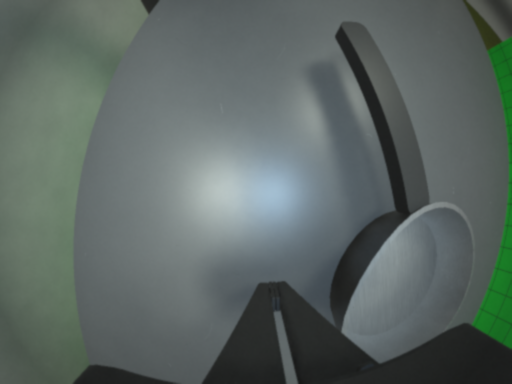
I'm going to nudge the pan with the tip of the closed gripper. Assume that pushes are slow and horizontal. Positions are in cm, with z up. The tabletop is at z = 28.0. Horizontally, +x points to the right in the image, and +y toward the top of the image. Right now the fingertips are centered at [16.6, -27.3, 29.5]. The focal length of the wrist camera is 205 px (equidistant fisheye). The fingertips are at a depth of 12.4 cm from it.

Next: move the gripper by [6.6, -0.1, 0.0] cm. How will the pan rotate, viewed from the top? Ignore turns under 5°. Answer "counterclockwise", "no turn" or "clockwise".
no turn
